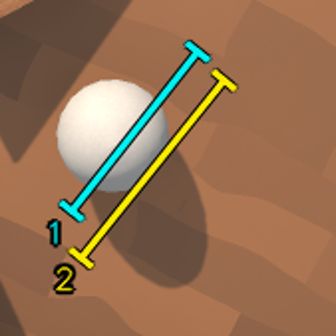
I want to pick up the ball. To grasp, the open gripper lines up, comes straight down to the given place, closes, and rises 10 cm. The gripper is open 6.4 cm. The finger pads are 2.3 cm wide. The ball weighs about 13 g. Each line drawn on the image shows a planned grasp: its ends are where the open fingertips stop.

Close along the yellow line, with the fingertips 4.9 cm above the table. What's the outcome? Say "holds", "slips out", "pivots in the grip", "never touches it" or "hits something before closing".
never touches it
